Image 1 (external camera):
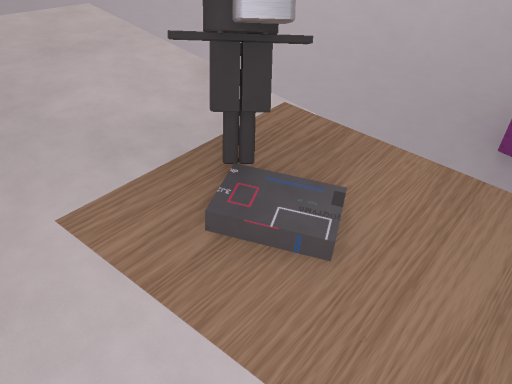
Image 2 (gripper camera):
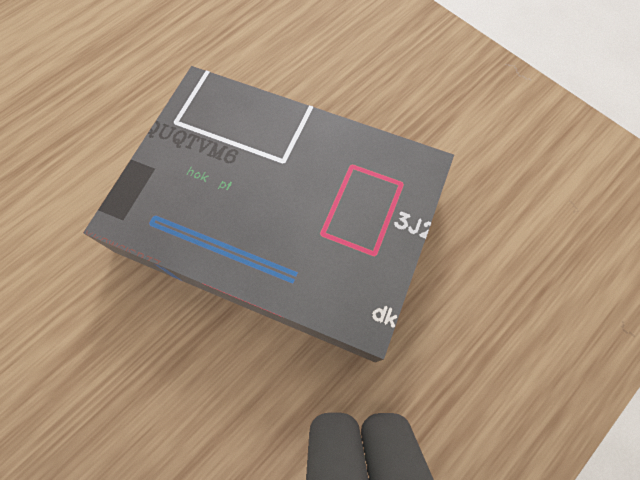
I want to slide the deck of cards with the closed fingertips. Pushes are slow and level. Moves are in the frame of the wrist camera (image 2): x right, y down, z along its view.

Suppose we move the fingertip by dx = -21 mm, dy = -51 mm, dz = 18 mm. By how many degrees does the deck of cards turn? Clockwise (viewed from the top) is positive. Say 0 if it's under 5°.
-22

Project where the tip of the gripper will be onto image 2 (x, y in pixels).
(289, 243)
